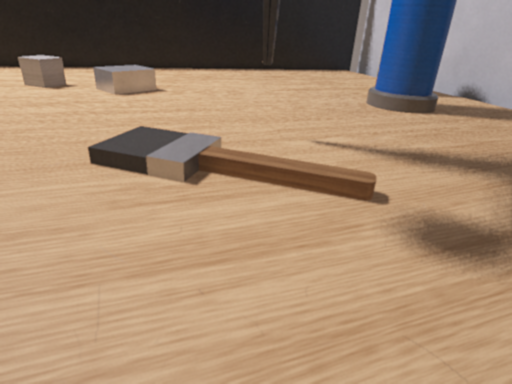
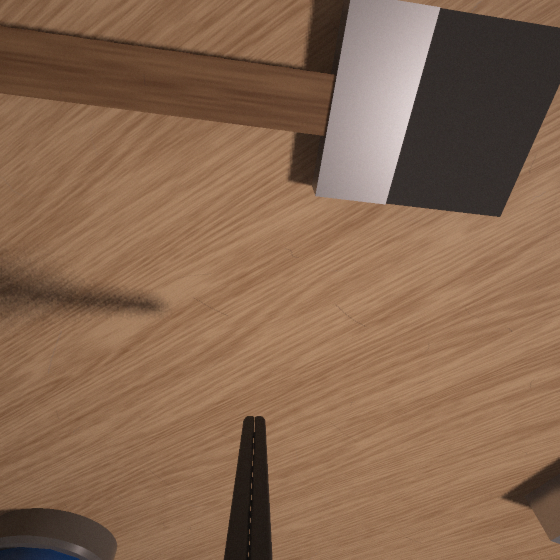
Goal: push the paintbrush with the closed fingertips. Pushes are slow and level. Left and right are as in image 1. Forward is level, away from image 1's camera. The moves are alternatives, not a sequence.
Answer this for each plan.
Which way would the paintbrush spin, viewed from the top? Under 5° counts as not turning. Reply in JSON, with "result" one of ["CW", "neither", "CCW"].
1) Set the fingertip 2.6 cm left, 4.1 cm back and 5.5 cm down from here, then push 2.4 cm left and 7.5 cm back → {"result": "CW"}
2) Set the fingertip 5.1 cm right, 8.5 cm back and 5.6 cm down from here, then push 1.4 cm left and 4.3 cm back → {"result": "CW"}
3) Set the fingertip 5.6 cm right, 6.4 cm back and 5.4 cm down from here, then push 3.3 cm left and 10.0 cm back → {"result": "CW"}
